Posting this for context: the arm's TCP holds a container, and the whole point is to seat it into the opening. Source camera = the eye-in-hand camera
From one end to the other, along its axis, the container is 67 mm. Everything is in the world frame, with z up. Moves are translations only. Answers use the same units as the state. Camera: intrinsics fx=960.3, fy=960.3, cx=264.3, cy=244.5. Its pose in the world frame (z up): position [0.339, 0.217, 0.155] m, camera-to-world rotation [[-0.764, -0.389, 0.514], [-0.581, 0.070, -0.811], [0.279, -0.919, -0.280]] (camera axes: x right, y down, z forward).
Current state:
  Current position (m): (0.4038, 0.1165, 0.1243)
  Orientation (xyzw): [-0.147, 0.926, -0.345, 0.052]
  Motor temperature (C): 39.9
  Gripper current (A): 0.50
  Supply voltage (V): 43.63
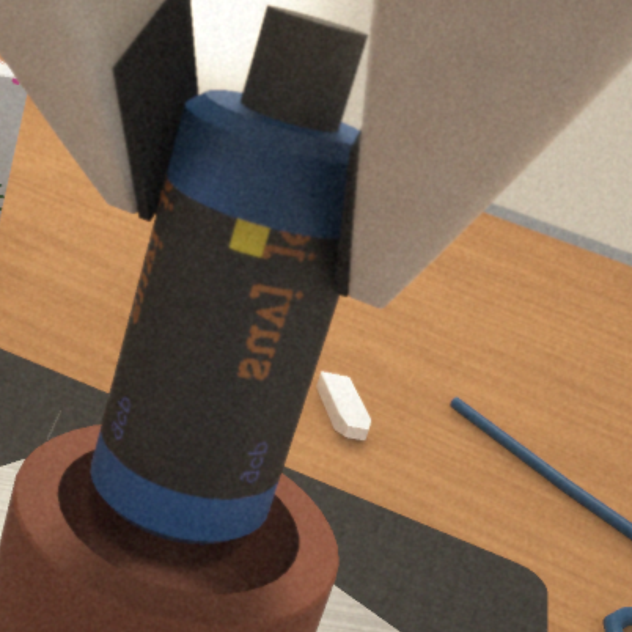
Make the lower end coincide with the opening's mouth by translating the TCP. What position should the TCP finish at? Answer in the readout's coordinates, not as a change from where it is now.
(0.4014, 0.1183, 0.1241)

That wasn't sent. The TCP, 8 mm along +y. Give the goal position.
(0.4038, 0.1245, 0.1243)
